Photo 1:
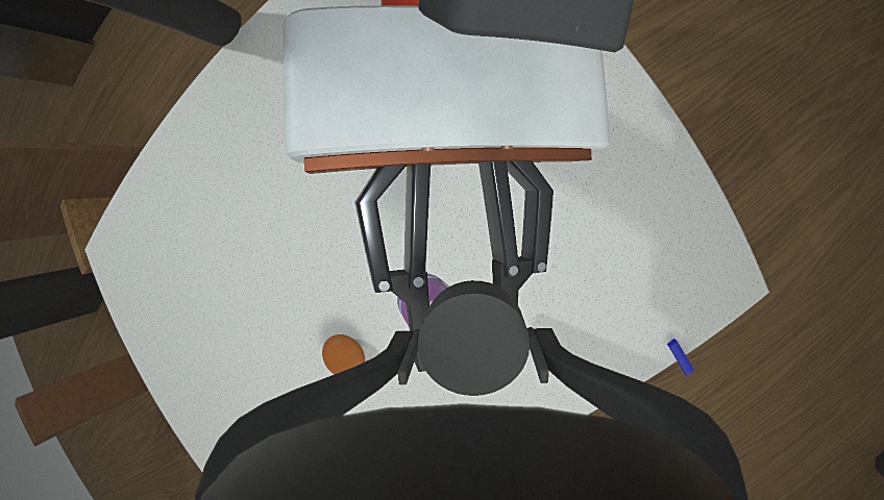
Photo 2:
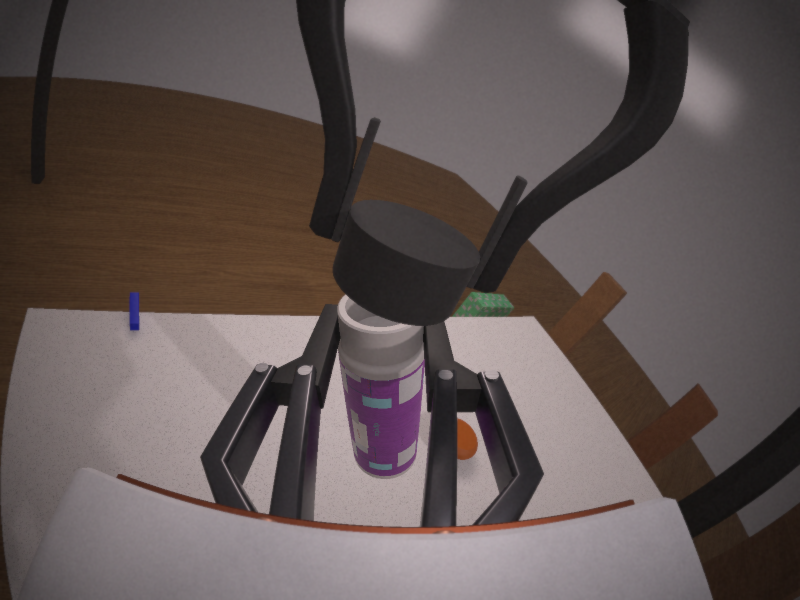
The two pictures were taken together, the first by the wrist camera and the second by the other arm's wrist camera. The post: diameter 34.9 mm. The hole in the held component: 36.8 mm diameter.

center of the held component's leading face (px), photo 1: (473, 328)
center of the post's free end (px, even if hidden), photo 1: (471, 353)
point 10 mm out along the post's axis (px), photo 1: (479, 361)
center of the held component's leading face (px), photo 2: (394, 283)
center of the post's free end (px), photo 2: (381, 304)
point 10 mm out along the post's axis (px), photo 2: (380, 283)
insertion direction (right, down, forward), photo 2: [-0.01, 0.83, 0.56]
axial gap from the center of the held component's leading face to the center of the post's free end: 22.4 mm
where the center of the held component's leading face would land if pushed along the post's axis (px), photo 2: (394, 339)
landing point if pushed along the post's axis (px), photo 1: (457, 313)
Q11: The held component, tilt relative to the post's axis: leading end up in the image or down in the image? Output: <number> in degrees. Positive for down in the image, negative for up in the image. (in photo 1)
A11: -2
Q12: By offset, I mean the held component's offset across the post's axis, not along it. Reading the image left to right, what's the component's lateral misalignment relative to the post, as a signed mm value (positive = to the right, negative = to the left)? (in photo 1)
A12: -7.2 mm
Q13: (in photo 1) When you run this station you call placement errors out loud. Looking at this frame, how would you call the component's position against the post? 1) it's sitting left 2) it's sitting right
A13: 1
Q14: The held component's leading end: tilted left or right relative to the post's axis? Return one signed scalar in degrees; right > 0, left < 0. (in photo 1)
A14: 19
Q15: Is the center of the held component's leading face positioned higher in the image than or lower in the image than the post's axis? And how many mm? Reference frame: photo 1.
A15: higher, 20.6 mm
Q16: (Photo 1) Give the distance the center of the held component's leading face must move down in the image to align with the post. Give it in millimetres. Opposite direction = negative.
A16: 20.6
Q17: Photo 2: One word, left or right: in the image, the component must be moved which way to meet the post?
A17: left
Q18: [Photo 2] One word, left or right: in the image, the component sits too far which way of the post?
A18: right
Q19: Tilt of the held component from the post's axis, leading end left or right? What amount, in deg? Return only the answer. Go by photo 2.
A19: left, 19 deg
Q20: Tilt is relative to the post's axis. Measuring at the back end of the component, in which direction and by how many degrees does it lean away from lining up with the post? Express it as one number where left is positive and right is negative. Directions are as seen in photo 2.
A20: -19°
